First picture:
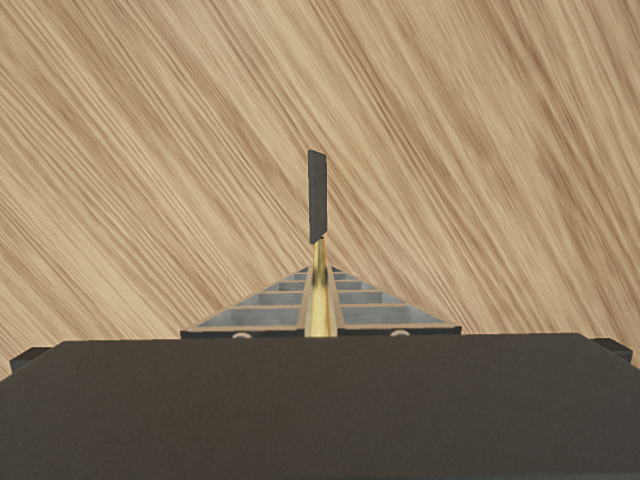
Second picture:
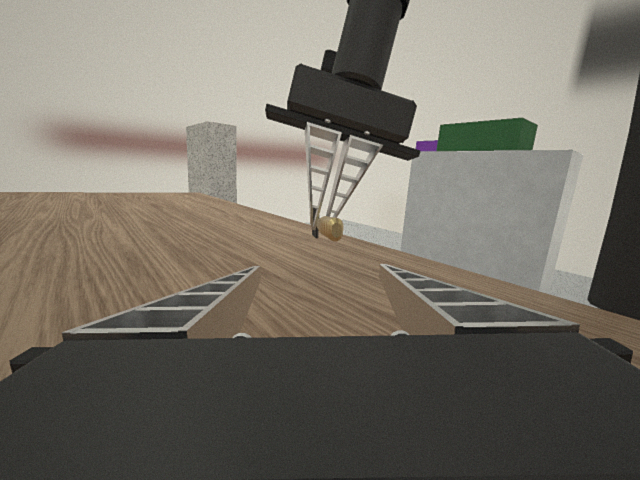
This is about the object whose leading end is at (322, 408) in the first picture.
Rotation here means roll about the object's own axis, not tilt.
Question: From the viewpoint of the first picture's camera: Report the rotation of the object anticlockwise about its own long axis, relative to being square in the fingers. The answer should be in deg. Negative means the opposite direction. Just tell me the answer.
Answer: -11.9
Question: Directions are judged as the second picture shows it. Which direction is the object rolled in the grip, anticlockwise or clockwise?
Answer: anticlockwise
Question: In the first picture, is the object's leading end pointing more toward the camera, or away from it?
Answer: away
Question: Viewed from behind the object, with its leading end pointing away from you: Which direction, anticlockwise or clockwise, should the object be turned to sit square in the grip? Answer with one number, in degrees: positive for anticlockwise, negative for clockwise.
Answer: 11.9
